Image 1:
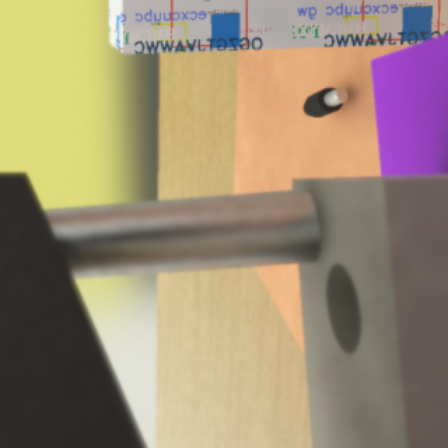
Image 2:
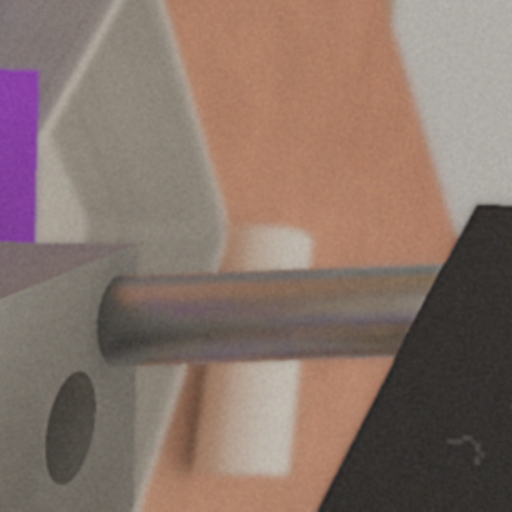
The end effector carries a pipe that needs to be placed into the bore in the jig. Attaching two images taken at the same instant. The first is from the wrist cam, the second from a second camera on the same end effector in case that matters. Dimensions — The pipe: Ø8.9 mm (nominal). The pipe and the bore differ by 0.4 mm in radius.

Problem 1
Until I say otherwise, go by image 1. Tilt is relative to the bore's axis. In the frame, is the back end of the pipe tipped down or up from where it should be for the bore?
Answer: down
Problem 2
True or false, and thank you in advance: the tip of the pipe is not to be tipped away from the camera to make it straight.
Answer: False
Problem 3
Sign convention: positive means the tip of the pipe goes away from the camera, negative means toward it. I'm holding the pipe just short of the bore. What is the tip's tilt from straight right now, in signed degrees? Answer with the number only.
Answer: -4
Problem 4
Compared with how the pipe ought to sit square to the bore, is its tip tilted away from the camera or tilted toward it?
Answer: Toward it
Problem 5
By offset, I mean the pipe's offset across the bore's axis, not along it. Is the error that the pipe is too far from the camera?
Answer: Yes
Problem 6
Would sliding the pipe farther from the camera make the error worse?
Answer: Yes
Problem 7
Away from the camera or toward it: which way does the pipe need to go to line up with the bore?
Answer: toward
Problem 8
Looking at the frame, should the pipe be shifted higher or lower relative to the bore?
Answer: Lower
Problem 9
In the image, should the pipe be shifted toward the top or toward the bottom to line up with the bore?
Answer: Toward the bottom
